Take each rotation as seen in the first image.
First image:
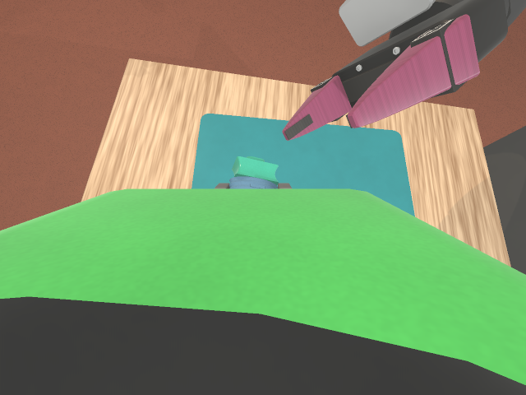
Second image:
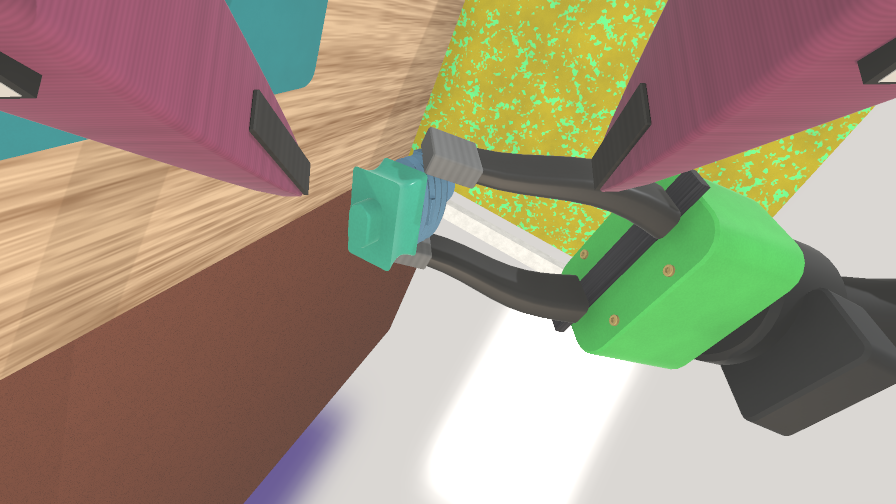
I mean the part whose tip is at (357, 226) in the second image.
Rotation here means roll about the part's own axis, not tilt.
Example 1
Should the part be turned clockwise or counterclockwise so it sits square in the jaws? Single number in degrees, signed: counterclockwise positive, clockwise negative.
19
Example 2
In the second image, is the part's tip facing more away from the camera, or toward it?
toward
